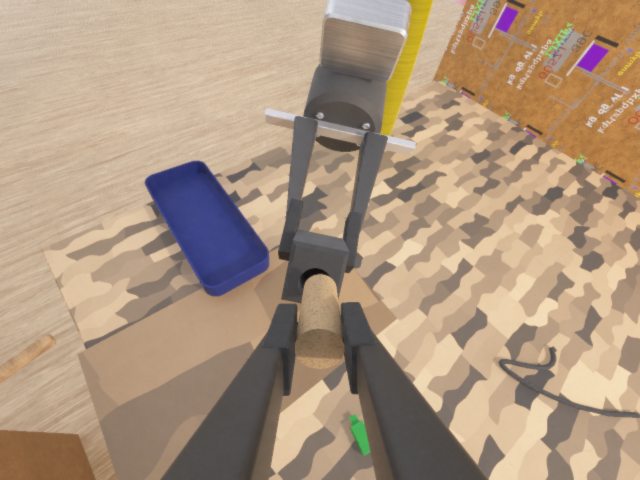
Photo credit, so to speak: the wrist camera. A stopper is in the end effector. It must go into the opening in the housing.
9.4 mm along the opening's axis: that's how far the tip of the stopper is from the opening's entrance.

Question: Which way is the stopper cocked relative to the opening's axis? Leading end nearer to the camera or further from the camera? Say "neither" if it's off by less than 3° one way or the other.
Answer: nearer
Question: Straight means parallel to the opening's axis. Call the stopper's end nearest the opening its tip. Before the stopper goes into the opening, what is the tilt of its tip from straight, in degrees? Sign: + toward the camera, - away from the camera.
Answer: +11°
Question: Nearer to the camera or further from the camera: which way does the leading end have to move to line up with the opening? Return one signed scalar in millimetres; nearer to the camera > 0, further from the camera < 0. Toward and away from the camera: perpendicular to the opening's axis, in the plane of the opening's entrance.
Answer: -1
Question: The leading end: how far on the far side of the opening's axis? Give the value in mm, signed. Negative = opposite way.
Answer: -1
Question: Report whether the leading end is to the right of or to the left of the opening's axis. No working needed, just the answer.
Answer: right
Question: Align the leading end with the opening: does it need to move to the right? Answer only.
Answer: no
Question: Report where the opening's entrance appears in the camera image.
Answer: [315, 284]
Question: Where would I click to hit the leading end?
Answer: [320, 288]
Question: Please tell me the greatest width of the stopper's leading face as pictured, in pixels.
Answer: 33 px
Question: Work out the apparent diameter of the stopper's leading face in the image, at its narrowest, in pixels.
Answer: 28 px
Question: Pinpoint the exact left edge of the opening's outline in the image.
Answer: [298, 284]
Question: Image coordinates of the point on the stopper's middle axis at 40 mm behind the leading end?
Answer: [319, 345]
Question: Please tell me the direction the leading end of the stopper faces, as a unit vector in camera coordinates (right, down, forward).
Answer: [0.01, -0.37, 0.93]
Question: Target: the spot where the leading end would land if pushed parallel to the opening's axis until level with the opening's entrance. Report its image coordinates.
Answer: [320, 282]
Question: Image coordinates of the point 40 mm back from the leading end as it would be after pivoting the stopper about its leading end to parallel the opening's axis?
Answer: [321, 326]
